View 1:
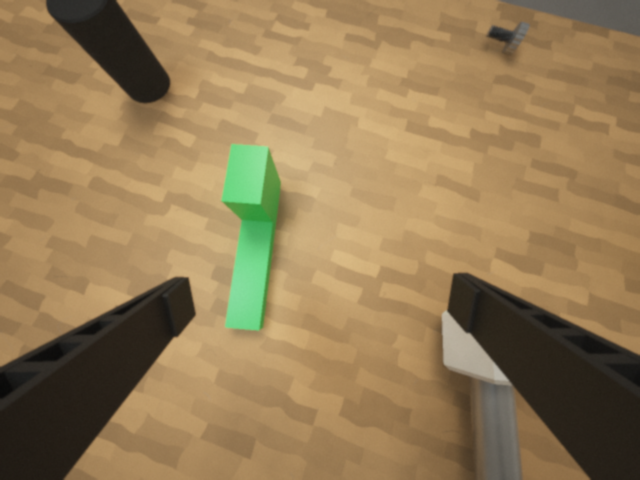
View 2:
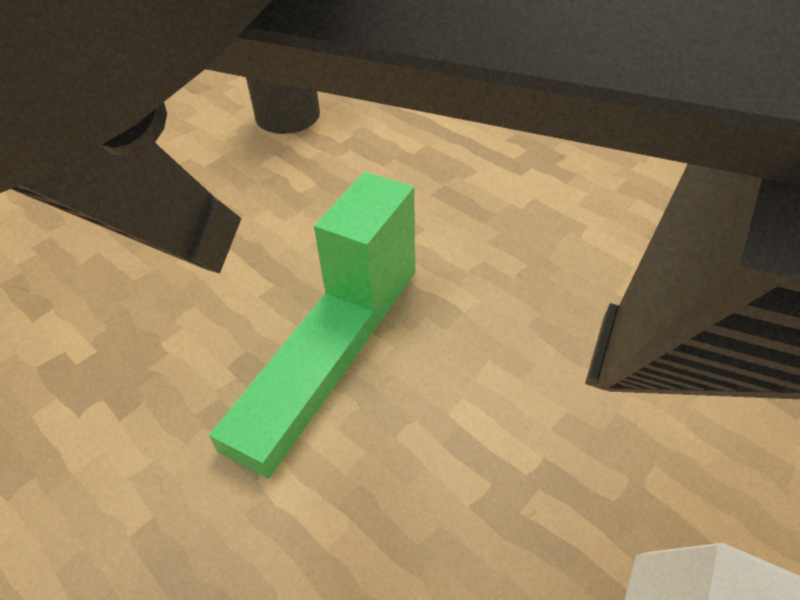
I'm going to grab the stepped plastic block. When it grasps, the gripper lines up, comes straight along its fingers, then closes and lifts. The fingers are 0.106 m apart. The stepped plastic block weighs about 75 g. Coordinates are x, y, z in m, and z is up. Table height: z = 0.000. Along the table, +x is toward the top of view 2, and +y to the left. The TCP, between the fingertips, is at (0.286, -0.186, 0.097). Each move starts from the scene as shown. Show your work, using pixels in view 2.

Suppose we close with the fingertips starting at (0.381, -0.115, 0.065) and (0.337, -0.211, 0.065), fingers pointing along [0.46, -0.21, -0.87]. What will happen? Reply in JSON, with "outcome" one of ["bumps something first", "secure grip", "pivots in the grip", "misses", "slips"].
Open fingertips: (229, 180) and (471, 247)
Their height above the table: 0.065 m
Way in: clear.
Between the pads: nothing. They close 0.010 m short of it.
Answer: {"outcome": "misses"}

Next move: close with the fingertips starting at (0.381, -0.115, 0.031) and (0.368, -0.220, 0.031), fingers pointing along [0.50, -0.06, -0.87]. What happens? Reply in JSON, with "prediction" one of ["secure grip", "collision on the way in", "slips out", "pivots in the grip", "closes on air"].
Open fingertips: (246, 241) and (480, 256)
Their height above the table: 0.031 m
Way in: clear.
The fingers overlap it by 0.029 m from their tips.
Width at the pads: 0.033 m
Once gripped, the pads press on it head-on.
Weight: about 75 g
Center of mass: (348, 290)
The pads can hold that.
Answer: {"prediction": "secure grip"}

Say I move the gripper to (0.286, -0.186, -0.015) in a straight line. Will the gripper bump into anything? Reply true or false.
Path of the gripper's tip: (397, 293) to (405, 480)
Height above the table: 0.097 m to -0.015 m
After 0.080 m, a finger hits the stepped plastic block at (265, 416).
Answer: true

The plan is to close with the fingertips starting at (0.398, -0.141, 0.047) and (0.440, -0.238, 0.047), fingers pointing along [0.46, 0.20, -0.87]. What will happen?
Open fingertips: (303, 189) and (507, 132)
Their height above the table: 0.047 m
Way in: clear.
The fingers overlap it by 0.012 m from their tips.
They only catch its edge, so the first finger pushes it aside.
Answer: A finger catches its edge, and pushes it aside.

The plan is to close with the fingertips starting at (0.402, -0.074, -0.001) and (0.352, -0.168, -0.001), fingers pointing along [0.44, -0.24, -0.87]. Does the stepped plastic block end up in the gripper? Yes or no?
Open fingertips: (189, 261) and (365, 333)
Their height above the table: -0.001 m
Way in: a finger hits the stepped plastic block at (348, 345).
Answer: No

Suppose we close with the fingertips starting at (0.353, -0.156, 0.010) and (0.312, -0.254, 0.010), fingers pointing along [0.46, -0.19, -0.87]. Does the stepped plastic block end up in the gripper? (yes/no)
Open fingertips: (337, 317) and (573, 389)
Their height above the table: 0.010 m
Way in: a finger hits the stepped plastic block at (320, 331).
Answer: no

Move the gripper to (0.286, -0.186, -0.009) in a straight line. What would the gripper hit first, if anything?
Path of the gripper's tip: (397, 293) to (405, 474)
Height above the table: 0.097 m to -0.009 m
After 0.080 m, a finger hits the stepped plastic block at (265, 416).
Answer: The stepped plastic block

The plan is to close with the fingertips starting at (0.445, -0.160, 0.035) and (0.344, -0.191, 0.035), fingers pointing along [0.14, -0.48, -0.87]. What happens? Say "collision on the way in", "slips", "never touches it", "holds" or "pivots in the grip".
Open fingertips: (352, 151) and (415, 293)
Their height above the table: 0.035 m
Way in: clear.
The fingers overlap it by 0.027 m from their tips.
Width at the pads: 0.045 m
Once gripped, the pads press on it head-on.
Weight: about 75 g
Center of mass: (348, 290)
The pads can hold that.
Answer: holds
